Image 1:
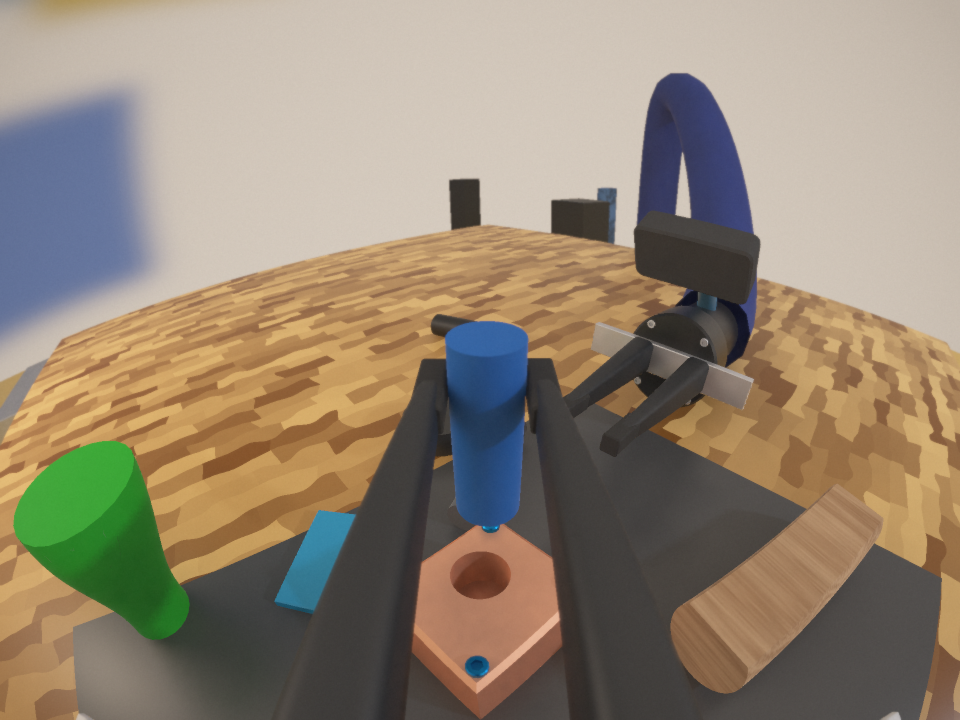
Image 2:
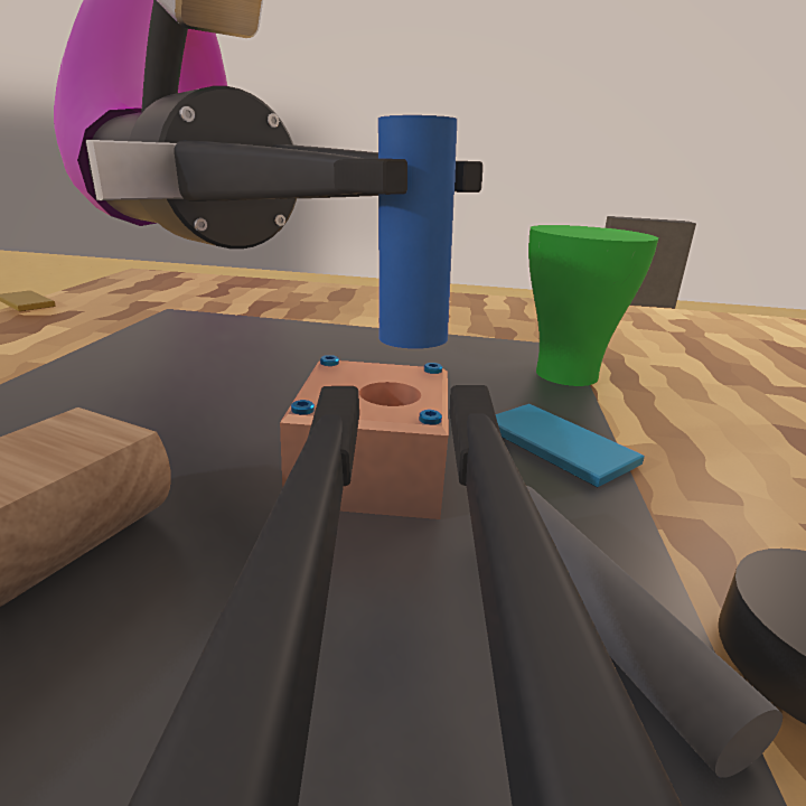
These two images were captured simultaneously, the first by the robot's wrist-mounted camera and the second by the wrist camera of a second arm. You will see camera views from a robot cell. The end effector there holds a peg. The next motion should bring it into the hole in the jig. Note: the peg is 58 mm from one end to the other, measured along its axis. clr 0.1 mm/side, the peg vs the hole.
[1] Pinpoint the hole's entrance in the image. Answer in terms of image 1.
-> (480, 574)

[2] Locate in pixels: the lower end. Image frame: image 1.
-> (487, 502)

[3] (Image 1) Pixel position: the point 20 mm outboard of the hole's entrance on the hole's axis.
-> (477, 537)

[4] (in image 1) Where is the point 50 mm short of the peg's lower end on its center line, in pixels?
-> (486, 365)

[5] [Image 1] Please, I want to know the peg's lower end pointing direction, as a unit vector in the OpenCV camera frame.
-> [0.01, 0.87, 0.49]

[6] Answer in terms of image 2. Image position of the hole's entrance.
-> (390, 393)

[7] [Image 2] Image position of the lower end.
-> (413, 338)

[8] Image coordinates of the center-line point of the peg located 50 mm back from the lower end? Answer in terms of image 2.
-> (417, 151)

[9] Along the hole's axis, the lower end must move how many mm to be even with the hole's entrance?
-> 22.5 mm

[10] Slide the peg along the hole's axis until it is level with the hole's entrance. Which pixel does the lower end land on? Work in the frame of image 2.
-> (409, 408)

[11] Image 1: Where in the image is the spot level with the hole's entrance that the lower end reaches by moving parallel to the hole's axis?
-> (489, 546)

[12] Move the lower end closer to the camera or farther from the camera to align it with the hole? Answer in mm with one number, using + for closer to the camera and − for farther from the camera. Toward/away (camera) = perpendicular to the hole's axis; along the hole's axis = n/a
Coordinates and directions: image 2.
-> -11.1

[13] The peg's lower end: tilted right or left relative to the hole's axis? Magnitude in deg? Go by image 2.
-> Right, 2 deg

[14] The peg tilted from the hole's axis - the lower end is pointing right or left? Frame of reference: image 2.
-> Right

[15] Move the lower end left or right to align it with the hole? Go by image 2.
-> Left

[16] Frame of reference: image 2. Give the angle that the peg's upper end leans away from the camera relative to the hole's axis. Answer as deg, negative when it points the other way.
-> 1

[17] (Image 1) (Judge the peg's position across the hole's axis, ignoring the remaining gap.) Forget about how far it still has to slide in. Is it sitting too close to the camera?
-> No
